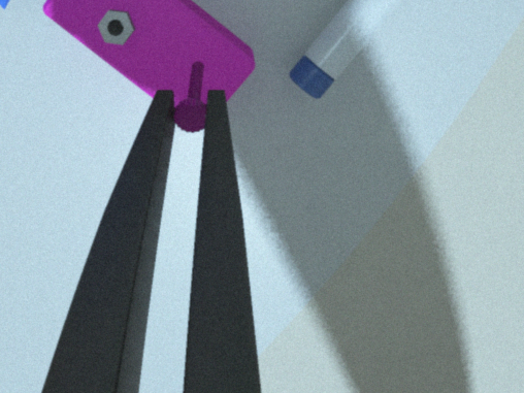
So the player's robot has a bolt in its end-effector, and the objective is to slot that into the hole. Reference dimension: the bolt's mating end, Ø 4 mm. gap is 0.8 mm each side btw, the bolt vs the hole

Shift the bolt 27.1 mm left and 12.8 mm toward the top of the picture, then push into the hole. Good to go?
No. Swing the bolt's tail end 16° toward the top of the picture, pivoting on its tip. Then make that move, and guide it straight in.
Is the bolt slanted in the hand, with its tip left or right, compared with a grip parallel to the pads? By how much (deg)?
0°
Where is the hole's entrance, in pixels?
x=115, y=27
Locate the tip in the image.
x=198, y=66
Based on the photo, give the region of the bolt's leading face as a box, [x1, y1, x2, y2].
[192, 61, 204, 71]
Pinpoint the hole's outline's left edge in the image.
x=107, y=28
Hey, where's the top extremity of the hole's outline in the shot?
x=115, y=19
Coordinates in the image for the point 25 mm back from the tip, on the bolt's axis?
x=192, y=108
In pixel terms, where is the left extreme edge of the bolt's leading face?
x=192, y=66
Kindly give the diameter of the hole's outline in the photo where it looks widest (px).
17 px
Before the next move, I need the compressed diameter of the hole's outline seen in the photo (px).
16 px
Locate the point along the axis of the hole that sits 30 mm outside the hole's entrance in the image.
x=89, y=43
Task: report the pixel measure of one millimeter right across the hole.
2.9
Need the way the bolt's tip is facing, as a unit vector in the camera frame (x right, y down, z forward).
[0.00, -0.56, 0.83]
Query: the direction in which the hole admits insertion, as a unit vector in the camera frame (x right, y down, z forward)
[0.00, -0.31, 0.95]
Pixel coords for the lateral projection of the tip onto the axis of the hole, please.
x=114, y=28
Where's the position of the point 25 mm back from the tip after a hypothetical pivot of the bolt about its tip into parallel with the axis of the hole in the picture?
x=191, y=86
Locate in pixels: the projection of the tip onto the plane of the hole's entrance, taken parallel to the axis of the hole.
x=198, y=65
